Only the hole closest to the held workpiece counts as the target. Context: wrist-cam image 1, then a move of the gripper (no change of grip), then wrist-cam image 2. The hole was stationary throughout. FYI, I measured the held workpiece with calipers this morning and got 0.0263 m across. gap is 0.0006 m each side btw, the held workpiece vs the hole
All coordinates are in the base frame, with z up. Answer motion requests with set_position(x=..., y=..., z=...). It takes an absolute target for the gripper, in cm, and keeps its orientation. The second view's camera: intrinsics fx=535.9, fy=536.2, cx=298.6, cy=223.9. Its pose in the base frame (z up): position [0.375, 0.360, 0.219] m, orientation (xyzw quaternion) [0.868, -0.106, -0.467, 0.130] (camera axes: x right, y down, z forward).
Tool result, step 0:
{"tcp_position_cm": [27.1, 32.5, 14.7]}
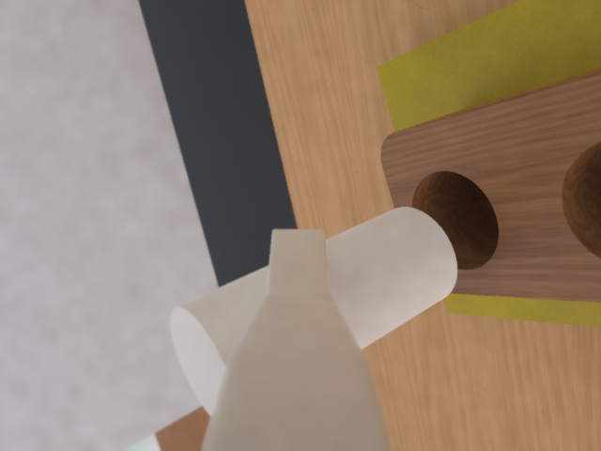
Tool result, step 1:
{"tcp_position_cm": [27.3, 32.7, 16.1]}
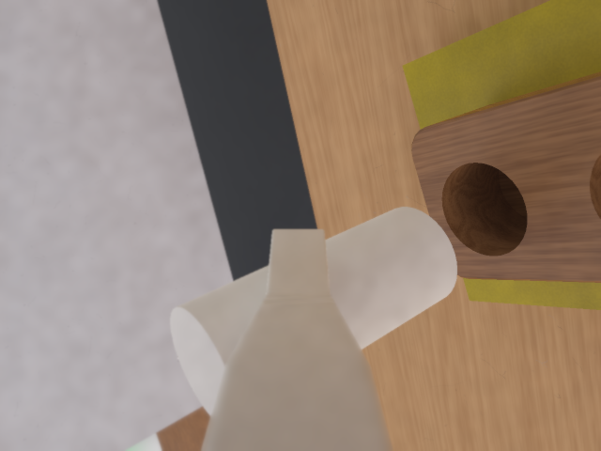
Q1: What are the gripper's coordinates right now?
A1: [27.3, 32.7, 16.1]
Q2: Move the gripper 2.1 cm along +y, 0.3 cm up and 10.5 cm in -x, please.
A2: set_position(x=16.8, y=34.8, z=16.4)
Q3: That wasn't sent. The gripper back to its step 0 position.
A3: set_position(x=27.1, y=32.5, z=14.7)
